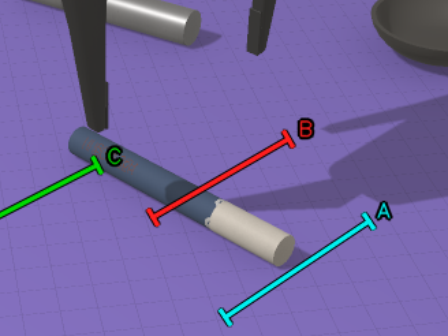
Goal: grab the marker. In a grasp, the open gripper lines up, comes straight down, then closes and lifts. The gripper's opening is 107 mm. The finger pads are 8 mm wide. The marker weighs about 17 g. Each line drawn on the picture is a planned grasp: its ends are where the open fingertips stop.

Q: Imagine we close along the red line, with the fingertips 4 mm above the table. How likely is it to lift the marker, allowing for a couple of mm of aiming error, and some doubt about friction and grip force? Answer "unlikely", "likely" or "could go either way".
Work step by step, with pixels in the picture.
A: Open fingertips: [153, 217] and [288, 139]
Way in: clear.
The fingers overlap it by 12 mm from their tips.
Width at the pads: 15 mm
Once gripped, the pads press on it head-on.
Weight: about 17 g
Center of mass: [175, 192], 3 mm horizontally from the middle of where it's gripped
The pads can hold that.
Answer: likely
